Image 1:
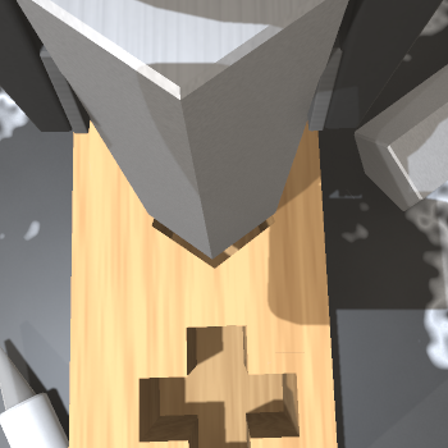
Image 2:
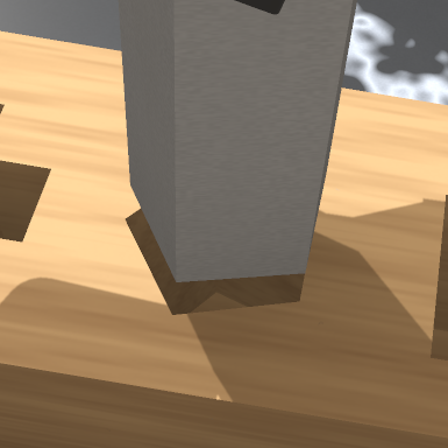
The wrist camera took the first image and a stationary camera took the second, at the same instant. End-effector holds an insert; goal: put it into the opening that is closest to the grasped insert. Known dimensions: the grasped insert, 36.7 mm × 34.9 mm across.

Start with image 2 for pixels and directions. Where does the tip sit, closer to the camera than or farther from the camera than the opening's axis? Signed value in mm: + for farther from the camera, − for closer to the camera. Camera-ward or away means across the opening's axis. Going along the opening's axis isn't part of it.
-0.2
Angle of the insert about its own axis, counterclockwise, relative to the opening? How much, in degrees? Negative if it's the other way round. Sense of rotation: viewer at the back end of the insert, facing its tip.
-1
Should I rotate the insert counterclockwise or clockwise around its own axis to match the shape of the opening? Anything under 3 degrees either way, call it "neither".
neither
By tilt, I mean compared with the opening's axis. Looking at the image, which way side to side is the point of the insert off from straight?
Left
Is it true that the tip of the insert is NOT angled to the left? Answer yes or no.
no
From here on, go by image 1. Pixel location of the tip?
(212, 194)
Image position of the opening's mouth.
(212, 204)
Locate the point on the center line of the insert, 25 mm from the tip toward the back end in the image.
(209, 169)
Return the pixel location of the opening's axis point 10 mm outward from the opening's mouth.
(211, 197)
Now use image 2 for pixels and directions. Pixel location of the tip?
(232, 208)
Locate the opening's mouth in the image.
(226, 236)
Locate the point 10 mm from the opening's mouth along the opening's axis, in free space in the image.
(227, 205)
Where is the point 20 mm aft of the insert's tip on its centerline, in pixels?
(237, 139)
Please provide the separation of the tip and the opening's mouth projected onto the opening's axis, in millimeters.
9.4
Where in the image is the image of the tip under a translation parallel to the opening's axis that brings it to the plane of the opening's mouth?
(232, 237)
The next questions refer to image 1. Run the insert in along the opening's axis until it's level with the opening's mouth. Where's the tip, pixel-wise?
(212, 200)
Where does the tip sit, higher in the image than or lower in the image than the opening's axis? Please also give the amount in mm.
1.1 mm higher
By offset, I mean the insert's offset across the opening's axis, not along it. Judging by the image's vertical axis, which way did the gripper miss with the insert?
Up
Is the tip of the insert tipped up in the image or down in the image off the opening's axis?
Down
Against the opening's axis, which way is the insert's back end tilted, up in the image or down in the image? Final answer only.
Up
